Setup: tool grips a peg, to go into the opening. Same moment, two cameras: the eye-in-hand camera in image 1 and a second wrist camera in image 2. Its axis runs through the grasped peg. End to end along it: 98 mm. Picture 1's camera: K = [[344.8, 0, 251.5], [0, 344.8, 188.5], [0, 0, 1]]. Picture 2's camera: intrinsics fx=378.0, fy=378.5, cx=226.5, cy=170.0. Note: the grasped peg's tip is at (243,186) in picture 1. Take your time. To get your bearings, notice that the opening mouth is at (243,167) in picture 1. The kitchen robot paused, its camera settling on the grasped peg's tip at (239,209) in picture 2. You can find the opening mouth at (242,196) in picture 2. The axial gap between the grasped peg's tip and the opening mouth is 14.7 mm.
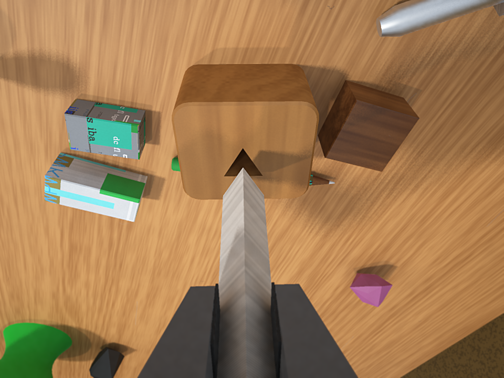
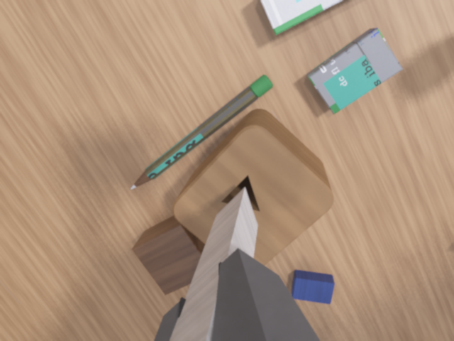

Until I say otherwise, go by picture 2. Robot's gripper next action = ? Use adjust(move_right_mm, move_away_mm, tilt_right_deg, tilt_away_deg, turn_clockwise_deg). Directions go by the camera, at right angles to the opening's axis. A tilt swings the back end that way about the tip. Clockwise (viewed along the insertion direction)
adjust(0.0, 0.0, 0, 0, 0)
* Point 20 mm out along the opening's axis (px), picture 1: (243,194)
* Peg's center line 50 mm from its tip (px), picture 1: (244,279)
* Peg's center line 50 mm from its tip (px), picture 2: (222,275)
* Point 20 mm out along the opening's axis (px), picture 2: (238,214)
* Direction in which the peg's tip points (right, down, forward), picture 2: [0.14, -0.33, 0.93]
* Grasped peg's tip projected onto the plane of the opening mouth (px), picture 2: (242,196)
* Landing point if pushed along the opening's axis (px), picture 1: (243,167)
